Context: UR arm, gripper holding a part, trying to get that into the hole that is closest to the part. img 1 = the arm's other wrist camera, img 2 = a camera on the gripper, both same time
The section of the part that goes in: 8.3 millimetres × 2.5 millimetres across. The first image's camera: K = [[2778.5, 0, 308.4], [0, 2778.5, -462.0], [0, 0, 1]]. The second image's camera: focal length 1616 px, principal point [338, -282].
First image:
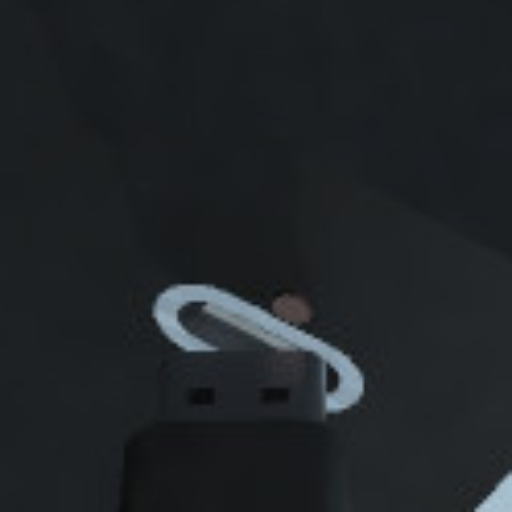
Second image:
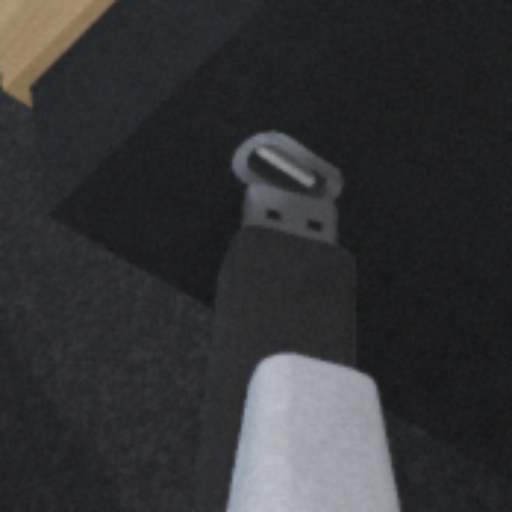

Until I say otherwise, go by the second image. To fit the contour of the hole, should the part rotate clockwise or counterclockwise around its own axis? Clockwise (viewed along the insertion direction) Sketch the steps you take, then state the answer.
Across its tip, its midline runs from [245, 189] to [336, 213]
Matched to the hole, that would run from [257, 175] to [324, 227]
So it's rolled about 28° counterclockwise
Answer: Clockwise
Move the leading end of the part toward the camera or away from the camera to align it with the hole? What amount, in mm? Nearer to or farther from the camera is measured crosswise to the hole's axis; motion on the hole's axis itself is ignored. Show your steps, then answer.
The second image: tip at [291, 201], hole at [288, 173]
The first image: tip at [243, 365], hole at [258, 347]
Let g be the gap along the axis, d the offset away from the second image's camera, and s the offset to the right in the second image
s ≈ -0.5 mm
In the second image it looks 2.3 mm out along the axis: 0.68 g + 0.73 d = 2.3
In the first image it looks 1.1 mm out along the axis: 0.81 g - 0.4 d + 0.44 s = 1.1
Solving: g = 2.2 mm, d = 1.1 mm
Answer: Toward, 1.1 mm
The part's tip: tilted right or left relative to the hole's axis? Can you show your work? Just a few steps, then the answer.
Tip at [291, 201]
10 mm back along its center line: [285, 293]
If it were straight, that would be at [319, 287]
The difference has a component of 33.9 px left
At about 12.55 px/mm, that's 33.9 / 12.55 = 2.7 mm
Its rear end leans asin(2.7 / 10) = 16° that way, so its tip points right
Answer: Right
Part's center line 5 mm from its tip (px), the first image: [239, 441]
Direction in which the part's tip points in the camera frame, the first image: [0.02, -0.47, 0.88]
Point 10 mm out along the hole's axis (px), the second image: [316, 256]
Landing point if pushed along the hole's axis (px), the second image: [285, 184]
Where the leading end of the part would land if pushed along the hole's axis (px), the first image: [254, 331]
